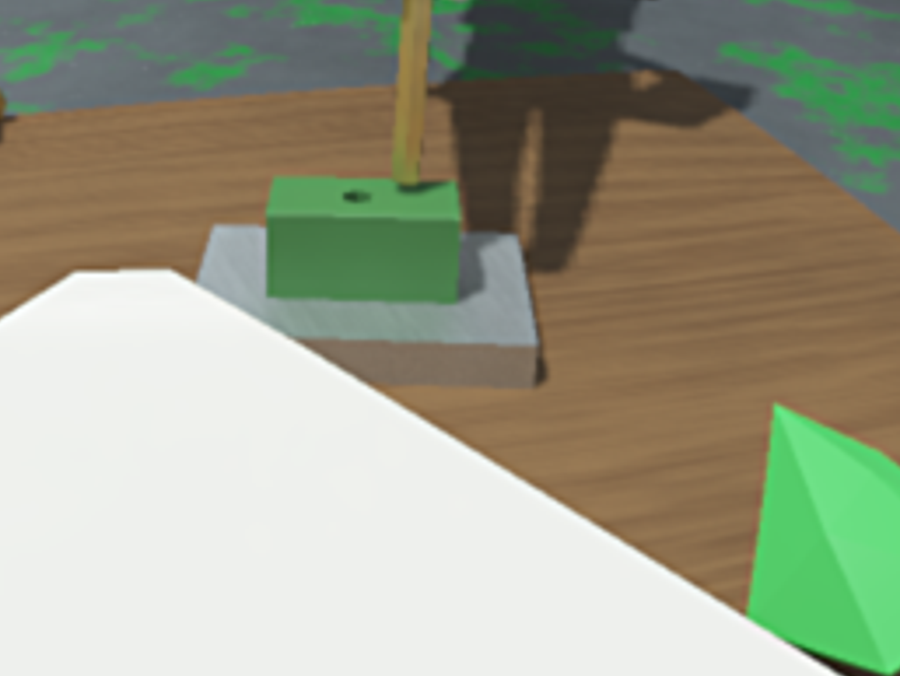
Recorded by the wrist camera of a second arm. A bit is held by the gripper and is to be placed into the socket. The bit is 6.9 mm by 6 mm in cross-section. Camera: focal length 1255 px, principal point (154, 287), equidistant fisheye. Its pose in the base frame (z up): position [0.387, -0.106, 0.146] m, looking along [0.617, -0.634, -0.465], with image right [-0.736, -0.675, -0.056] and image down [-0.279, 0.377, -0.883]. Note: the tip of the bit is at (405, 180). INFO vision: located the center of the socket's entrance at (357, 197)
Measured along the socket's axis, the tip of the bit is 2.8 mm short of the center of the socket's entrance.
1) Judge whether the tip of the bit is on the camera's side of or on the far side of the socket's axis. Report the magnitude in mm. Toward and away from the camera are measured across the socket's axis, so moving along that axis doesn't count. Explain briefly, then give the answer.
Lower end at (405, 180), socket at (357, 197)
Gap along the axis ≈ 2.8 mm
Pushed straight in, it lands at (404, 191)
Its miss has a component of 7.0 px away from the camera
Scale that way ≈ 1.79 px/mm
Offset = 7.0 / 1.79 = 3.9 mm
So: 3.9 mm to the far side

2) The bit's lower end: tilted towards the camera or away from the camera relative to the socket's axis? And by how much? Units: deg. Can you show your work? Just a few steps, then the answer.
If it were straight, the bit would be seen about 67° from end-on
It's seen about 67° from end-on
Its top leans 67 - 67 = 0°
So: 0°

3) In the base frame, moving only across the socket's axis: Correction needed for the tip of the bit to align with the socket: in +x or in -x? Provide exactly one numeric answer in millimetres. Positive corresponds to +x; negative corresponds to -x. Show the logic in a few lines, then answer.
Move right ≈ -10.6 mm, along [-0.84, -0.54, 0.00]
Move away from the camera ≈ -3.9 mm, along [0.54, -0.84, 0.00]
x: -10.6 × -0.84 + -3.9 × 0.54 = 6.8 mm
So: 6.8

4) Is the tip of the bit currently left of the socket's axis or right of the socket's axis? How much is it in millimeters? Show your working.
Lower end at (405, 180), socket at (357, 197)
Gap along the axis ≈ 2.8 mm
Pushed straight in, it lands at (404, 191)
Its miss has a component of 47.1 px right
Scale that way ≈ 4.44 px/mm
Offset = 47.1 / 4.44 = 10.6 mm
So: 10.6 mm right

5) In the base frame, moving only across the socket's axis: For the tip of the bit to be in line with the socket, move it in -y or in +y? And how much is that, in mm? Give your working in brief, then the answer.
Move right ≈ -10.6 mm, along [-0.84, -0.54, 0.00]
Move away from the camera ≈ -3.9 mm, along [0.54, -0.84, 0.00]
y: -10.6 × -0.54 + -3.9 × -0.84 = 9.0 mm
So: 9.0 mm +y

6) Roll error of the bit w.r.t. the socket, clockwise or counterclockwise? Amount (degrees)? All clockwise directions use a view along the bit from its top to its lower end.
Hard to tell from this view: somewhere between 31° clockwise and 22° counterclockwise. A closer look or another angle would help.

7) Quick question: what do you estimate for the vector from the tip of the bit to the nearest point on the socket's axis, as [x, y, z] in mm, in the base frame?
[6.8, 9.0, 0.0]

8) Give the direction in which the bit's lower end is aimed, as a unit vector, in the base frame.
[0.04, 0.02, -1.00]

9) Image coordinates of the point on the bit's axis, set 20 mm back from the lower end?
(411, 95)

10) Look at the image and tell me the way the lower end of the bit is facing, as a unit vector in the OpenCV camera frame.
[0.01, 0.88, 0.47]

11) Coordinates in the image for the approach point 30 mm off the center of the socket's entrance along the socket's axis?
(358, 68)

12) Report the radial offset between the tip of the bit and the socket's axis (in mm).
11.3
